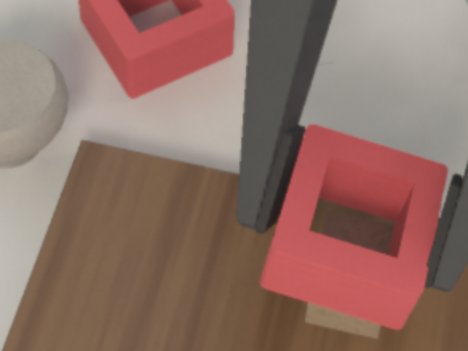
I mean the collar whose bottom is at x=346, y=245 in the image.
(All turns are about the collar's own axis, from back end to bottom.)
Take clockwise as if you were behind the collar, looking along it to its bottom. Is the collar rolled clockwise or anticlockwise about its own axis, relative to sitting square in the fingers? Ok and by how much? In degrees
Anticlockwise, 4 deg
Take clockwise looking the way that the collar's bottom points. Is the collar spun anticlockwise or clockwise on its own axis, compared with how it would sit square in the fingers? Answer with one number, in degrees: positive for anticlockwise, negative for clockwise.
4
